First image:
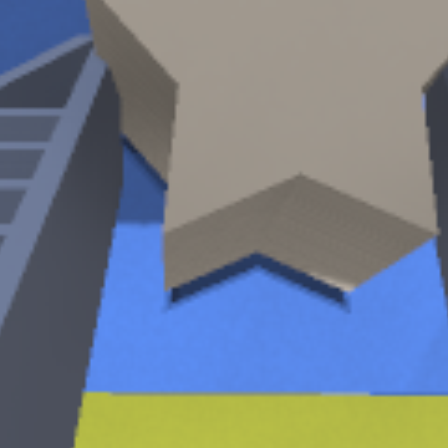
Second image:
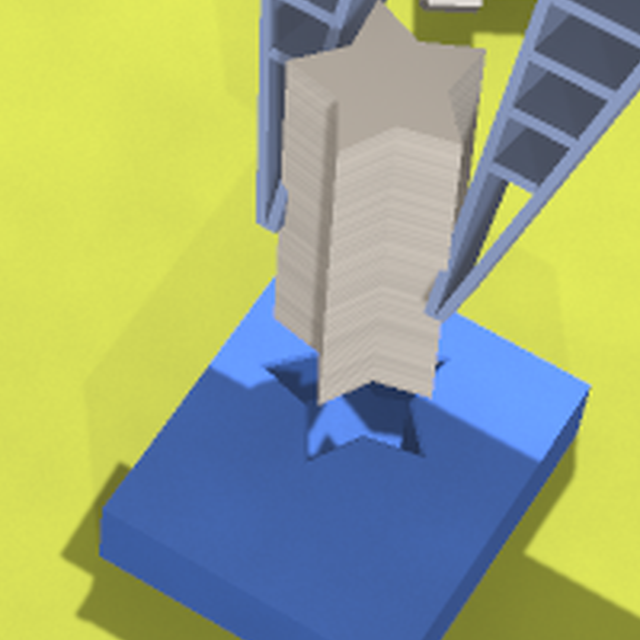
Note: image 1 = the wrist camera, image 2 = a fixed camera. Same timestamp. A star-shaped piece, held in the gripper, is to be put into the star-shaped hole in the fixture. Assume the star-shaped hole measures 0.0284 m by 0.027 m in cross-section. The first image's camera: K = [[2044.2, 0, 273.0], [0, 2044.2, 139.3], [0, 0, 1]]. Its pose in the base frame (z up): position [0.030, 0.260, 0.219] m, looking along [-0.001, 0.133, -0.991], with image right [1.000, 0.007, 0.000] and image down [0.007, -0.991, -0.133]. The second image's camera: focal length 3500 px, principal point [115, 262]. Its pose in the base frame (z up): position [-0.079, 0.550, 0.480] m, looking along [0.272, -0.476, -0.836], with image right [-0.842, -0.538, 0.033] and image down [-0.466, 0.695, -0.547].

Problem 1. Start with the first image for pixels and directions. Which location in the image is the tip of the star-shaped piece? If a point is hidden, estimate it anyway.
[257, 165]

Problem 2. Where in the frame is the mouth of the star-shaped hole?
[258, 184]

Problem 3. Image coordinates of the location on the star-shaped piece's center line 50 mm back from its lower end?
[288, 80]

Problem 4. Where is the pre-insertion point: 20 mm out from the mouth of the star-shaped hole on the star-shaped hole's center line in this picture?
[256, 159]

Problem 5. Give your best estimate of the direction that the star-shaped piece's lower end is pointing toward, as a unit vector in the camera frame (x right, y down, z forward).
[-0.05, 0.13, 0.99]

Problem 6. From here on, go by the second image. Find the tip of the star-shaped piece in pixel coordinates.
[366, 336]

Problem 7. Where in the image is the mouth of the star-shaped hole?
[357, 388]

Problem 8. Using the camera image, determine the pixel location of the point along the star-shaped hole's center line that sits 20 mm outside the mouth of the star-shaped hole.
[370, 319]

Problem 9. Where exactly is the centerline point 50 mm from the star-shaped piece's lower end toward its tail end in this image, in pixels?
[384, 139]

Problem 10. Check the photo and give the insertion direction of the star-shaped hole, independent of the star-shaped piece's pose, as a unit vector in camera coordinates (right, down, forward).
[-0.03, 0.55, 0.84]

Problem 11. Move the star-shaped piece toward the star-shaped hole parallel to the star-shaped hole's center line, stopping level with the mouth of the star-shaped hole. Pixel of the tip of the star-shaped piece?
[357, 388]

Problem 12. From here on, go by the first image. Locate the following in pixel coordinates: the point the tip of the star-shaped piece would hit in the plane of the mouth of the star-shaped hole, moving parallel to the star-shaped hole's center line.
[258, 184]

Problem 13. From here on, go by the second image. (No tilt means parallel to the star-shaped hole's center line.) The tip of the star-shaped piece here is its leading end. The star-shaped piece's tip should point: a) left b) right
a

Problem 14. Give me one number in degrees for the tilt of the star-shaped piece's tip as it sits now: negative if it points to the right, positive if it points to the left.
-3°

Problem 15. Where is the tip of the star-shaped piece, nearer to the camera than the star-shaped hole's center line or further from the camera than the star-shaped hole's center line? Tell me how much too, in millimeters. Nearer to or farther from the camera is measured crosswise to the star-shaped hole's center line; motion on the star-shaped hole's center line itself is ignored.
0.0 mm
